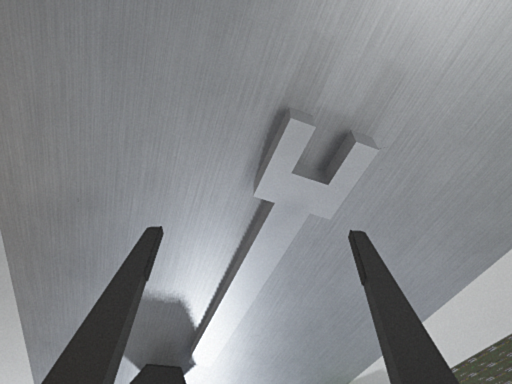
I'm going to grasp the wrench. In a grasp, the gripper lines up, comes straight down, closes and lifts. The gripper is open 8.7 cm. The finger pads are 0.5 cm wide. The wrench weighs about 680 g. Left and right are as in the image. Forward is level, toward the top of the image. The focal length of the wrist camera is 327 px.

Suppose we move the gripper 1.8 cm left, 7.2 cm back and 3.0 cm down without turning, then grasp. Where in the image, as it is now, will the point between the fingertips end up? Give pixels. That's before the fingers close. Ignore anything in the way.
(229, 274)

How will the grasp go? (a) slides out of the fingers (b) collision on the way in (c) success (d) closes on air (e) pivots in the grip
d

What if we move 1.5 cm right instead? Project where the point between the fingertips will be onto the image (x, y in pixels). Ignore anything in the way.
(287, 231)

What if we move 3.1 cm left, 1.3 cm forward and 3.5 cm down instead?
(198, 166)

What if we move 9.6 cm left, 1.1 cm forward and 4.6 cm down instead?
(87, 157)

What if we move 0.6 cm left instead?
(243, 231)

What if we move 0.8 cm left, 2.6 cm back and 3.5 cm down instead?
(244, 221)

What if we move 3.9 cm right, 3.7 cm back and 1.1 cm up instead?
(331, 299)
